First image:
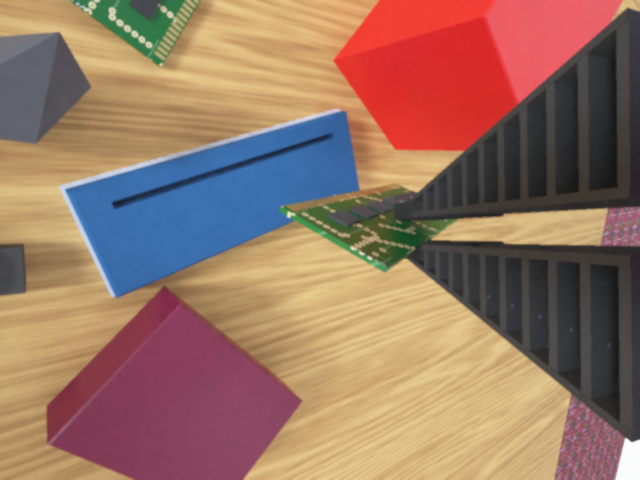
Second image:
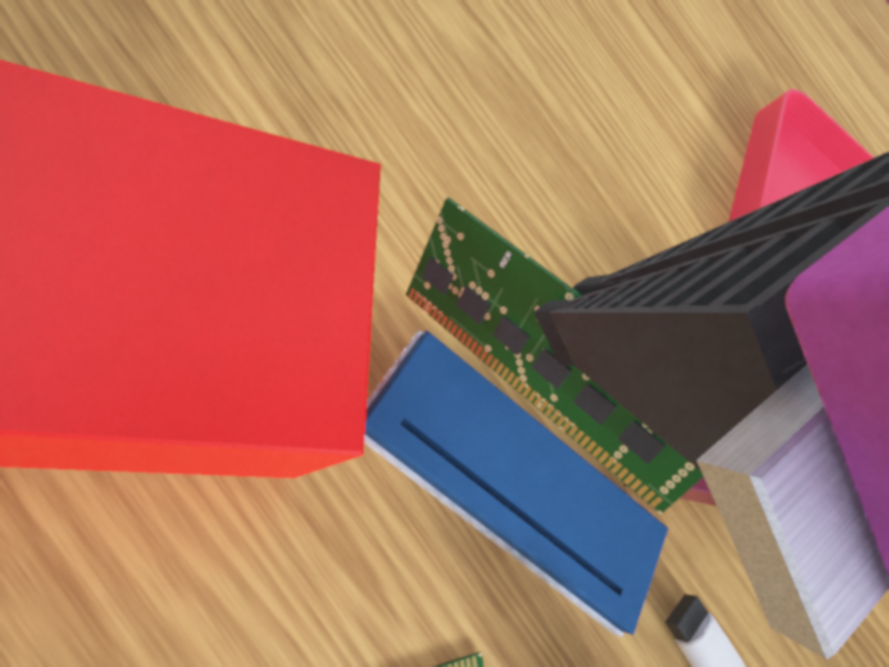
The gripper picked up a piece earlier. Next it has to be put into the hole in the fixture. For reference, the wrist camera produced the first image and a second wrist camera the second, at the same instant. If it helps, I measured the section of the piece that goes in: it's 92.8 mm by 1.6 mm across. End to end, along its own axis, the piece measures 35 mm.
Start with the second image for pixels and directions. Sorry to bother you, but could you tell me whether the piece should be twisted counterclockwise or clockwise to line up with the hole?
Counterclockwise
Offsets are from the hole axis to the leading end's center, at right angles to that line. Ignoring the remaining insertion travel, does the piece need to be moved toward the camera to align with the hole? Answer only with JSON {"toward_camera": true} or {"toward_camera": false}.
{"toward_camera": false}
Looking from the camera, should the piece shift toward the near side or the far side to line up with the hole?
Far side
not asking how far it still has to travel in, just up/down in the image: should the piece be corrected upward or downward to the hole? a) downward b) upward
a
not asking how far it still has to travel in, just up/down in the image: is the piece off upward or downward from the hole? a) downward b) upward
b
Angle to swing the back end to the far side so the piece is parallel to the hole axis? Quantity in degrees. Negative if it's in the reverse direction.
-8
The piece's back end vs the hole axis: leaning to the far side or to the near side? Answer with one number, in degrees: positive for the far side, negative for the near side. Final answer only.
+8
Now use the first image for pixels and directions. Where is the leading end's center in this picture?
[352, 193]
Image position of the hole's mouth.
[240, 164]
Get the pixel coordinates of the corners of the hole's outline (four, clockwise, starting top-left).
[116, 200], [330, 132], [332, 138], [119, 207]
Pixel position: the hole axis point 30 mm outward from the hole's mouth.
[279, 168]
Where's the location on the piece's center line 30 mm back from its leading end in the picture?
[423, 229]
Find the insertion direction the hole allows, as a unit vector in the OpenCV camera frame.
[-0.58, -0.19, 0.79]
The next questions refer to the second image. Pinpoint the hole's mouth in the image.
[516, 510]
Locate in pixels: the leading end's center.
[520, 392]
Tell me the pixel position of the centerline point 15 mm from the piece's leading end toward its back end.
[545, 354]
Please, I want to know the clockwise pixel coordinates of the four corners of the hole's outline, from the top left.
[408, 420], [619, 586], [617, 594], [403, 427]
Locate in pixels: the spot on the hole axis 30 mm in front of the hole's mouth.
[574, 510]
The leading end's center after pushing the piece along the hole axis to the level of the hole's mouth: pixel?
[474, 408]
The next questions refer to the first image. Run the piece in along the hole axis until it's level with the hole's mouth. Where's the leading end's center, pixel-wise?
[310, 186]
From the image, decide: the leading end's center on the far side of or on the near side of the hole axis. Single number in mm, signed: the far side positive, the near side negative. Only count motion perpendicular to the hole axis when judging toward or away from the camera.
+34.0
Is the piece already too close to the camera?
No
